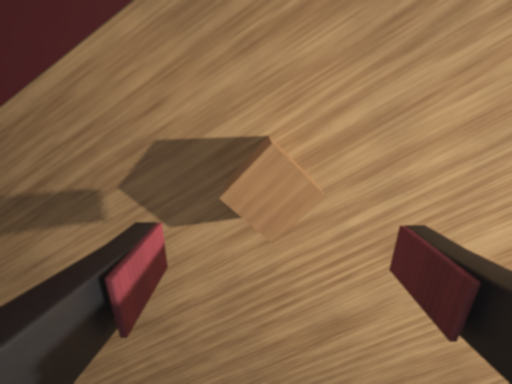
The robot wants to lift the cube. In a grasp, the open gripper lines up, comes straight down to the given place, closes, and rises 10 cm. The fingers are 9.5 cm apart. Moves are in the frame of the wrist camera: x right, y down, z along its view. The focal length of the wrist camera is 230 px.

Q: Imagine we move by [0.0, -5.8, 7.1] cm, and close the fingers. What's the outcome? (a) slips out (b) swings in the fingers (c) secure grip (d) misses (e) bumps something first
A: a

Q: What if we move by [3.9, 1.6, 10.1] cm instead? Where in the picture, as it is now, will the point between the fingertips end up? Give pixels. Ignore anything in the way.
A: [312, 237]

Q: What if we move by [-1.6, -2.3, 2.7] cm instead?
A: [244, 191]

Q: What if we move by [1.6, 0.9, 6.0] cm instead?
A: [294, 239]

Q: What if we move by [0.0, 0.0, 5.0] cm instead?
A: [271, 227]
